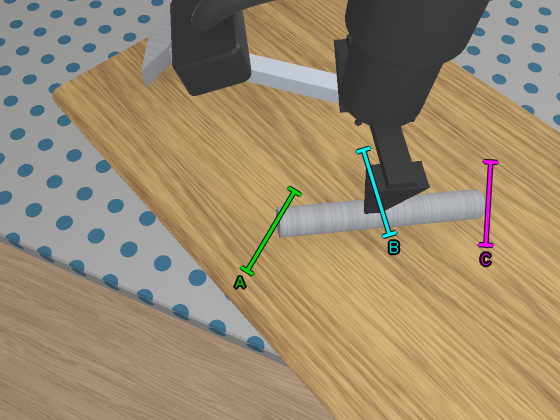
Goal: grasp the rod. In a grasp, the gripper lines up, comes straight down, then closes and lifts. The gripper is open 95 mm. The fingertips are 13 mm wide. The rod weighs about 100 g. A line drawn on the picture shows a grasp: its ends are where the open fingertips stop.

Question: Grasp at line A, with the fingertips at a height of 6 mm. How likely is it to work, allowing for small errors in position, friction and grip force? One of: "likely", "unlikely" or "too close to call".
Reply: unlikely
